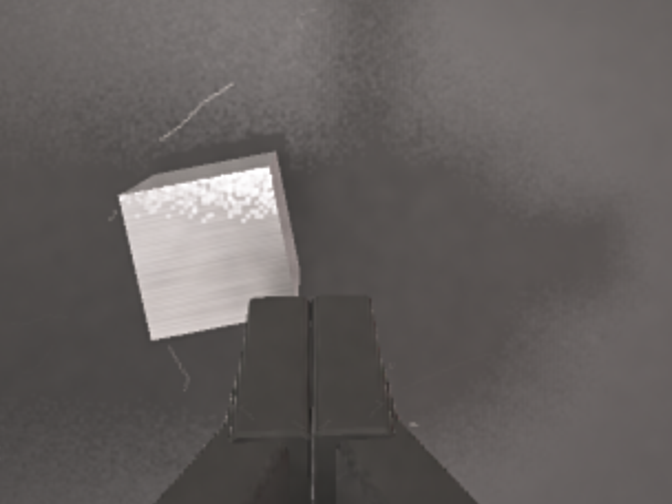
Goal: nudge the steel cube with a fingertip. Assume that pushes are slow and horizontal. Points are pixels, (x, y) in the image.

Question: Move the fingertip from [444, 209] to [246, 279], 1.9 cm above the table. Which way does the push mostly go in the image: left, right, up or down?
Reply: left

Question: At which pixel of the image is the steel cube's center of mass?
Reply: [219, 236]

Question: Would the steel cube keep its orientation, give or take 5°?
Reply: No.
